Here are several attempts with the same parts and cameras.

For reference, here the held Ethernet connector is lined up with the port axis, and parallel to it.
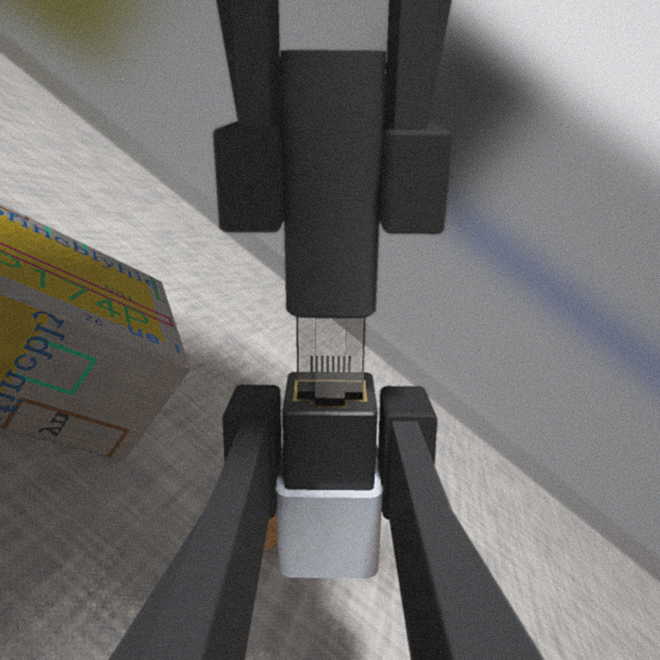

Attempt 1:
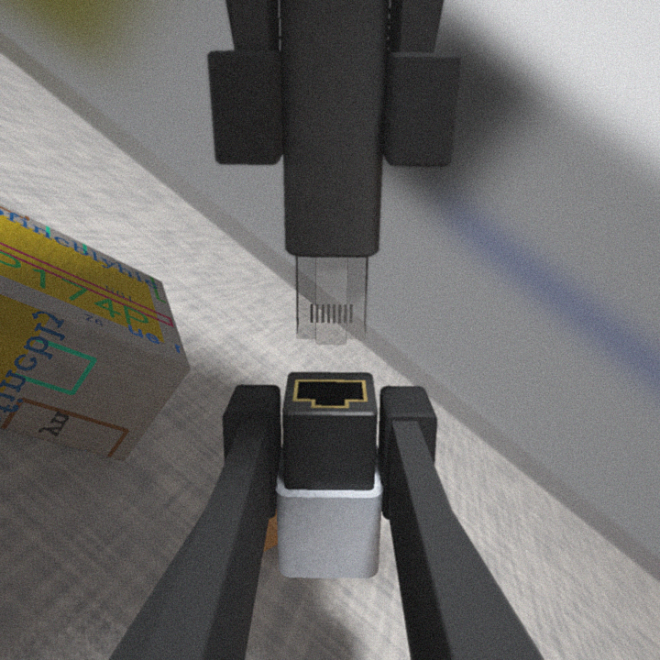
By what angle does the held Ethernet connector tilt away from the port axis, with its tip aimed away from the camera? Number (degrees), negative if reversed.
0
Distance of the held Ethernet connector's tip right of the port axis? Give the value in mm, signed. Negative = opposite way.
0
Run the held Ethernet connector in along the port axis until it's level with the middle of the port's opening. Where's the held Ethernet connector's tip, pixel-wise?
(330, 390)

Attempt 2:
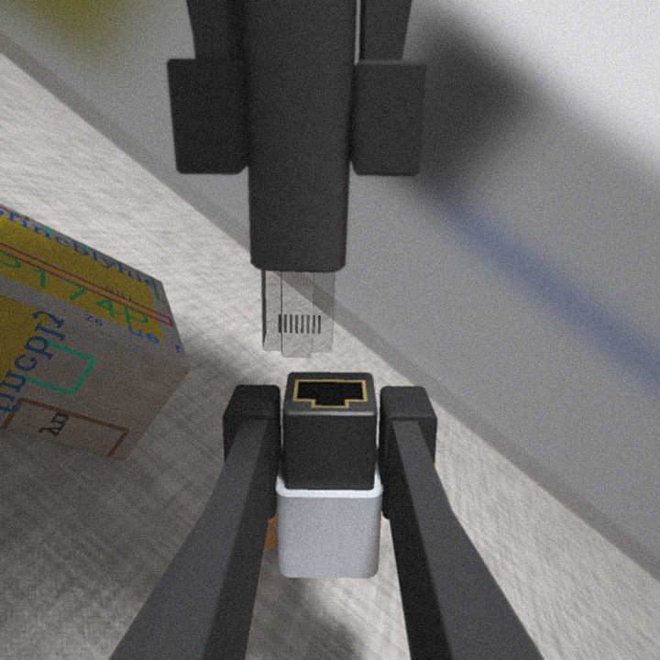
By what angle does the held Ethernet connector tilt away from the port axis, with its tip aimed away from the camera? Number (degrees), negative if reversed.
+2
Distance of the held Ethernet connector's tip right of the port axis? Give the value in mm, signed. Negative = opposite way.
-6
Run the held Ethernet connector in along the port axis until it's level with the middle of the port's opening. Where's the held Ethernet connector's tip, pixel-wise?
(299, 394)

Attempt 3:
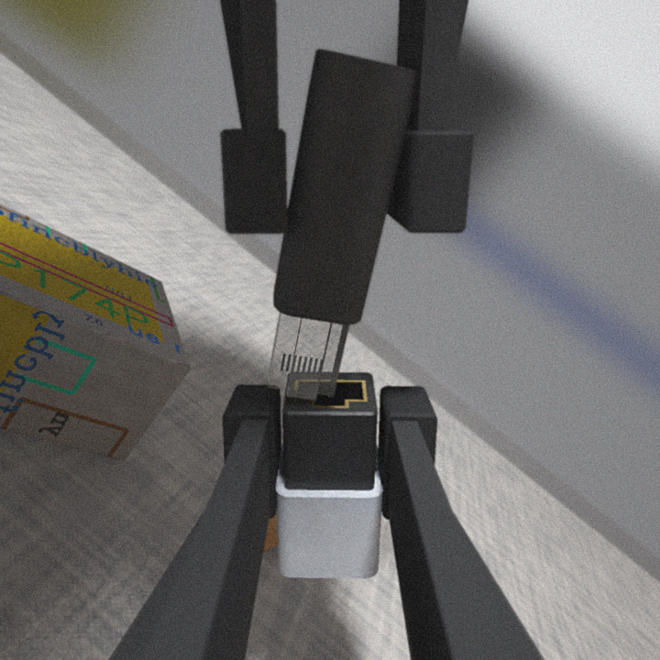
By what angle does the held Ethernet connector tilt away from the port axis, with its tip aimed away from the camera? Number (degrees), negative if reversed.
0
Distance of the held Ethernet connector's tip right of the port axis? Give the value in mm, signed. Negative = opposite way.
-5
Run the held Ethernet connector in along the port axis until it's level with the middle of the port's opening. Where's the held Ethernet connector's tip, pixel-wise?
(300, 390)
